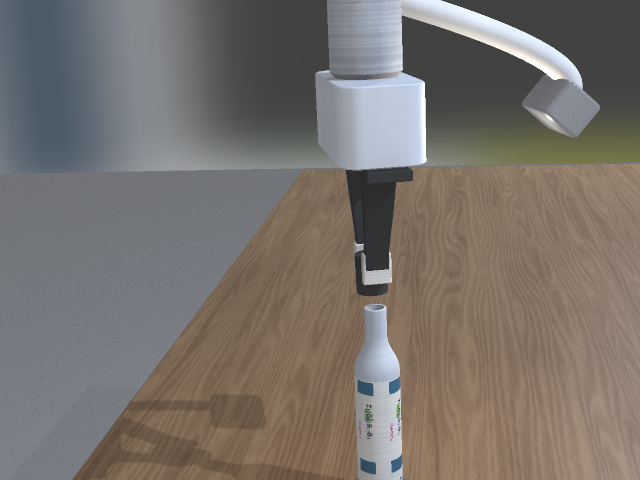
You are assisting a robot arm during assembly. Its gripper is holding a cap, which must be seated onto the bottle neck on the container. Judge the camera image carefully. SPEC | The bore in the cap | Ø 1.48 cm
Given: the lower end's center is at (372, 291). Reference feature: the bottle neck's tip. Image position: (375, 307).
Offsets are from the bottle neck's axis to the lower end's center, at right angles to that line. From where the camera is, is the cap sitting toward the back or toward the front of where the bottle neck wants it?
back
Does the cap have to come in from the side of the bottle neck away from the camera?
Yes
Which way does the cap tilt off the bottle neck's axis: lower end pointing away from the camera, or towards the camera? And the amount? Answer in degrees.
0 degrees
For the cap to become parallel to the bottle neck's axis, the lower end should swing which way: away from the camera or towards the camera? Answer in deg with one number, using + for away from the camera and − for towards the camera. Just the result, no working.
0
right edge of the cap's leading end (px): (388, 290)
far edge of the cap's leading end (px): (372, 286)
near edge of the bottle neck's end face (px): (375, 310)
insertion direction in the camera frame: [0.05, 0.97, 0.25]
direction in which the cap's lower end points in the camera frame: [0.07, 0.97, 0.25]
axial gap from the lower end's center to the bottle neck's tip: 7 mm
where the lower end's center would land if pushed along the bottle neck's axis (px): (372, 303)
